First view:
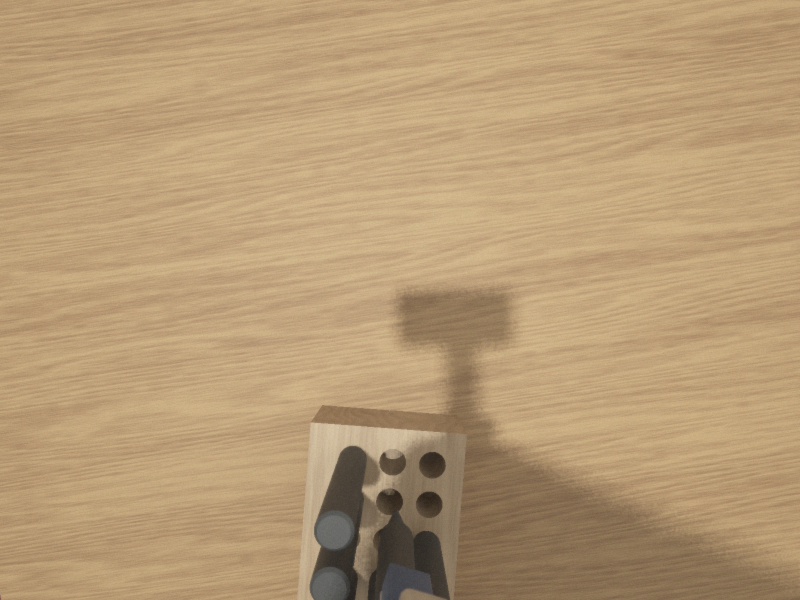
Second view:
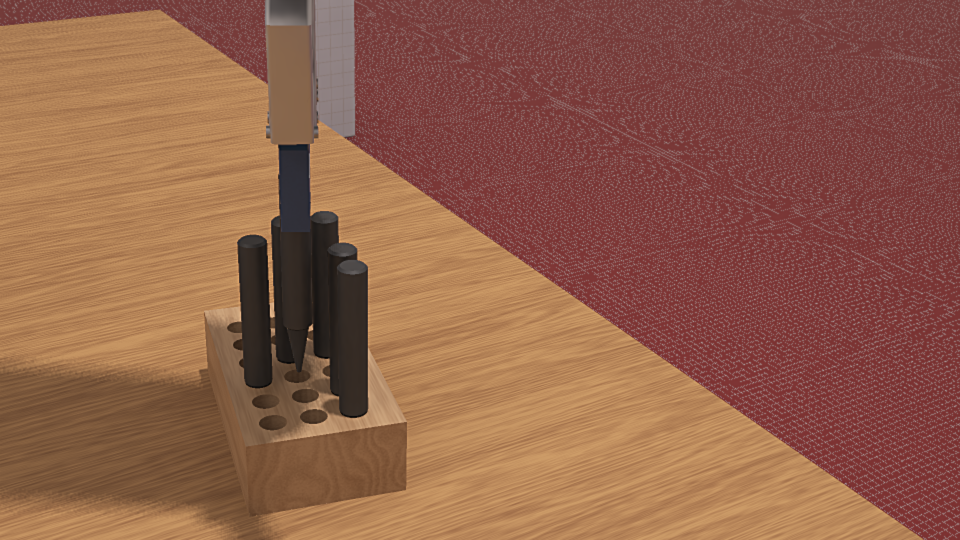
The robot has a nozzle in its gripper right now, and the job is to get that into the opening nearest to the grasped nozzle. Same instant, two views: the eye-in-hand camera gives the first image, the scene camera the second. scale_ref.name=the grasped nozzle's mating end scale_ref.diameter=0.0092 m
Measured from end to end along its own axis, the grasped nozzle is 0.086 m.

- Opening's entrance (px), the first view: (389, 501)
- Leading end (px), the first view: (396, 511)
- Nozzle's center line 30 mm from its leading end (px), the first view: (396, 549)
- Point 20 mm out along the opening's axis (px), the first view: (388, 523)
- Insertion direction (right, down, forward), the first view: [-0.01, -0.01, 1.00]
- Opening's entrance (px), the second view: (305, 395)
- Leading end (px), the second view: (299, 371)
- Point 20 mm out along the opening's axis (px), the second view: (304, 353)
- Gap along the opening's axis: 12.9 mm
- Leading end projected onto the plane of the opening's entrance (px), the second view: (299, 398)
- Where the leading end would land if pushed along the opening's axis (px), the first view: (396, 498)

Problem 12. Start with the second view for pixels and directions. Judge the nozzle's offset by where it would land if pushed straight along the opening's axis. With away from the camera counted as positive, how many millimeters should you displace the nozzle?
1.9 mm

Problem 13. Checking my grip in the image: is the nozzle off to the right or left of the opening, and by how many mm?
Left, 2.2 mm
